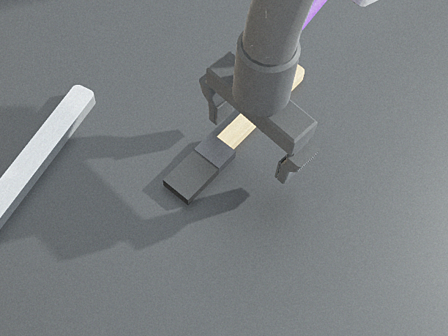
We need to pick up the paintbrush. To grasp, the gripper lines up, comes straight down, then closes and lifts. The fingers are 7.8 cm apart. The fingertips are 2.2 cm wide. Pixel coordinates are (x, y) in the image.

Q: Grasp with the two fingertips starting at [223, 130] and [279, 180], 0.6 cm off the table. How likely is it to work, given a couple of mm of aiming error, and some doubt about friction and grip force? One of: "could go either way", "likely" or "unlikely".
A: could go either way
